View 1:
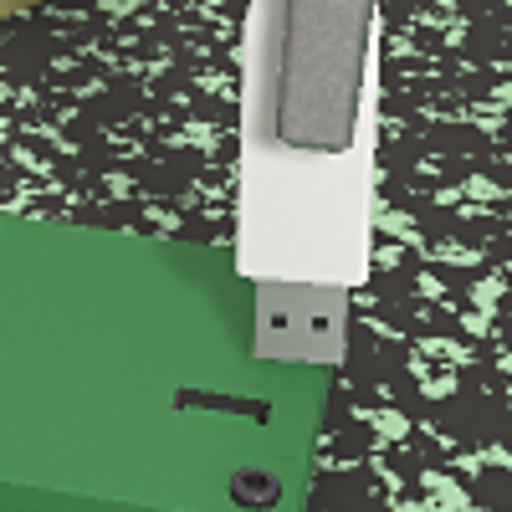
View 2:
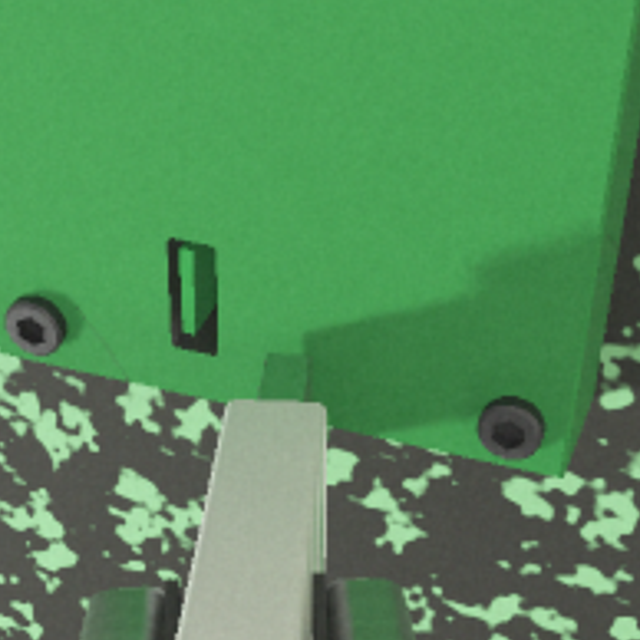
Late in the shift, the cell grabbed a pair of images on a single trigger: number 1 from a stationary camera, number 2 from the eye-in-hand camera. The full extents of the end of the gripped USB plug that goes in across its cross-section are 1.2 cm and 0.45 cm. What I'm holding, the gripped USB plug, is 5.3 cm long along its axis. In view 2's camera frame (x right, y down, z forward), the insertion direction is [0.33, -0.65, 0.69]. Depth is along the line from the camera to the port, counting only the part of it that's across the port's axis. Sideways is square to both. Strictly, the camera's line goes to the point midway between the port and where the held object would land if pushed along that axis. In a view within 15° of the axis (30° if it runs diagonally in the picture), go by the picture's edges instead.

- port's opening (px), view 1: [221, 405]
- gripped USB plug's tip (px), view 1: [299, 357]
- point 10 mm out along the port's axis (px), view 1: [226, 342]
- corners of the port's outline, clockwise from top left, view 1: [177, 386], [271, 402], [266, 424], [171, 409]
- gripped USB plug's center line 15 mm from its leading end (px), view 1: [303, 249]
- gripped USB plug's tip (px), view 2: [289, 405]
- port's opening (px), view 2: [193, 298]
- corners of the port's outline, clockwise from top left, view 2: [166, 236], [216, 246], [218, 356], [171, 346]
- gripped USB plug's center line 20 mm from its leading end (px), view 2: [270, 528]
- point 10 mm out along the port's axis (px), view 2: [153, 354]
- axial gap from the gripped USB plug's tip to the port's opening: 2.0 mm
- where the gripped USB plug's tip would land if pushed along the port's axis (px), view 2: [296, 394]
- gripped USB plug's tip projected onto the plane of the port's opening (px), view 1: [298, 369]

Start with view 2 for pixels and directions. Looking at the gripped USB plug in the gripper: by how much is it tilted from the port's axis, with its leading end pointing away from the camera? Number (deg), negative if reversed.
10

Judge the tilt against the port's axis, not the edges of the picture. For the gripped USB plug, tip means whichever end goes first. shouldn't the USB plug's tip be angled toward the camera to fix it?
yes

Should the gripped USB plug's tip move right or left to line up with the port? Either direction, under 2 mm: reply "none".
left

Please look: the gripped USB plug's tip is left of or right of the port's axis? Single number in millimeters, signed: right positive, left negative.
13.5

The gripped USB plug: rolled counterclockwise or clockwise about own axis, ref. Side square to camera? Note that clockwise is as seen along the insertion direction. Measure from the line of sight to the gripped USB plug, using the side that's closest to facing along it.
counterclockwise

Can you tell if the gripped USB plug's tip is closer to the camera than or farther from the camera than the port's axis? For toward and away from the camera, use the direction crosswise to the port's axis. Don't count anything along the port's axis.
farther

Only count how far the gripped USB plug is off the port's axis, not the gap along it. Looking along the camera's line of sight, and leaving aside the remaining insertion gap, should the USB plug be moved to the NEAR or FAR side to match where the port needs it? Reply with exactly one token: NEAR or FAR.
NEAR

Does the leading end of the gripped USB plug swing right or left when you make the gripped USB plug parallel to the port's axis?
right

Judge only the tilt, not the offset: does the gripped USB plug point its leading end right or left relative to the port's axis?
left

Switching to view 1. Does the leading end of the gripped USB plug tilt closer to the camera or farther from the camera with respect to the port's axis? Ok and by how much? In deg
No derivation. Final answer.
14 degrees closer

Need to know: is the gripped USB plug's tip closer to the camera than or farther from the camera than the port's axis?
farther

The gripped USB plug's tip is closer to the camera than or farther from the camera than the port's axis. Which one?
farther
